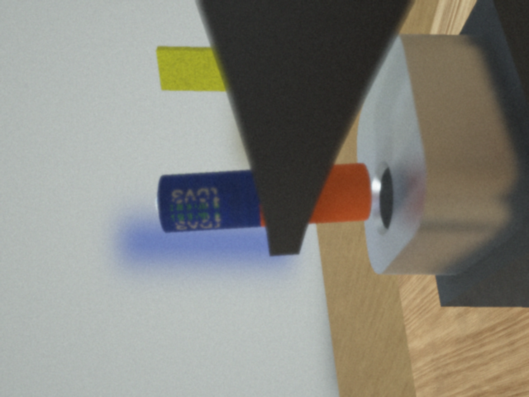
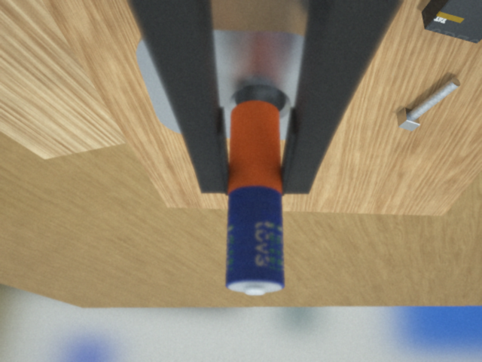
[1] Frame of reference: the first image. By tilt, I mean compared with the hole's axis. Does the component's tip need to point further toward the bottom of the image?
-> Yes

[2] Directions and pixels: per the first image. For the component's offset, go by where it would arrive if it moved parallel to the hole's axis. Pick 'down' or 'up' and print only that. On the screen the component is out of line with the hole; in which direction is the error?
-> up

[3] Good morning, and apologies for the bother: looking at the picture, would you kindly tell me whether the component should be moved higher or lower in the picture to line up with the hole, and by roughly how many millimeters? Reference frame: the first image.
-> Lower, by 2 mm
